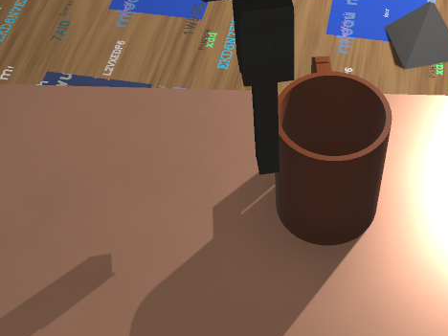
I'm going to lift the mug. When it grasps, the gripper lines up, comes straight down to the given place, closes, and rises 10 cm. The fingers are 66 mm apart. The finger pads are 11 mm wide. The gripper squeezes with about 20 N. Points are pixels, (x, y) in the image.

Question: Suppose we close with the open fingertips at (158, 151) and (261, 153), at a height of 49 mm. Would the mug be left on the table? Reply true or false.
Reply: true
